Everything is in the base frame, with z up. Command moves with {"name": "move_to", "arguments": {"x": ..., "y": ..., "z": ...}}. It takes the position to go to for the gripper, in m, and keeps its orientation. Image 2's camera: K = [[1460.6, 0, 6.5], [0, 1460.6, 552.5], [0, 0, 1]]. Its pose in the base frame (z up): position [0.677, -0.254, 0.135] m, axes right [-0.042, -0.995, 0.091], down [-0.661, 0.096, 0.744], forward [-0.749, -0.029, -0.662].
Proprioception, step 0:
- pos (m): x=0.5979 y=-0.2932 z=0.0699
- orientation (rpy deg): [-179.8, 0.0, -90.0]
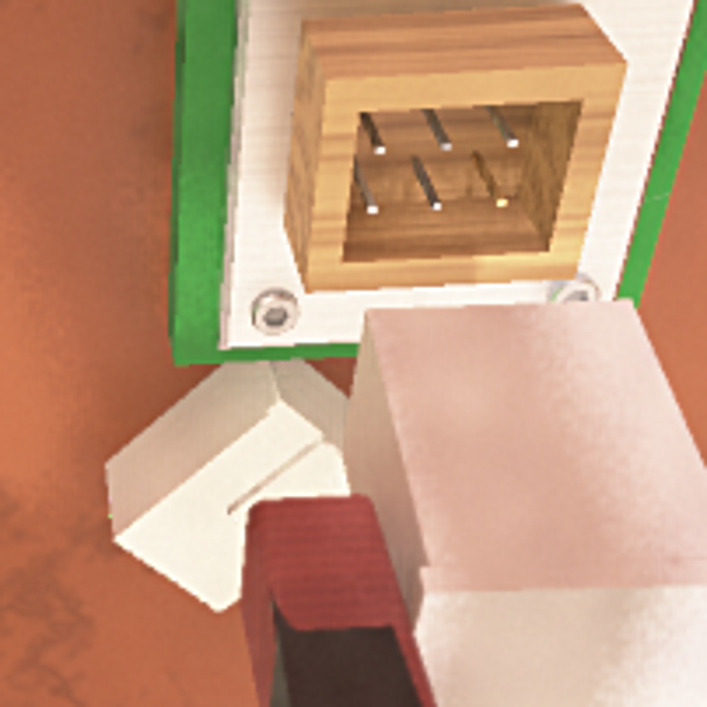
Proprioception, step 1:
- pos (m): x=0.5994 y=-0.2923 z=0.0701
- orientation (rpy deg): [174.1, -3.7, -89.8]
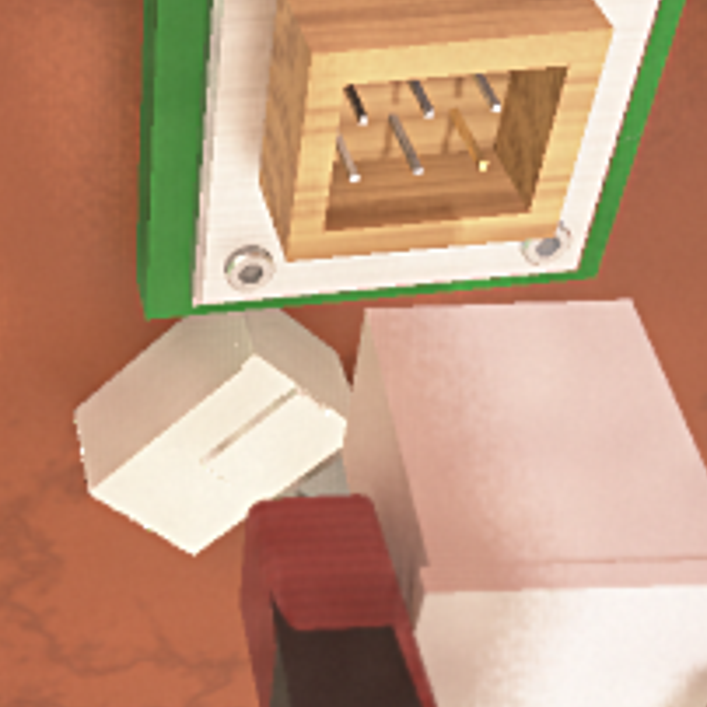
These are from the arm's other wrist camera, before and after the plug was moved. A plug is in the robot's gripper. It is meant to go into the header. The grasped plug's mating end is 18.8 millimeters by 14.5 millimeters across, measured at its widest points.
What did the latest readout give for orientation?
[174.1, -3.7, -89.8]

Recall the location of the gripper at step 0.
x=0.5979 y=-0.2932 z=0.0699

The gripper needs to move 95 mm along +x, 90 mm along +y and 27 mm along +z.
{"name": "move_to", "arguments": {"x": 0.6944, "y": -0.2023, "z": 0.0971}}
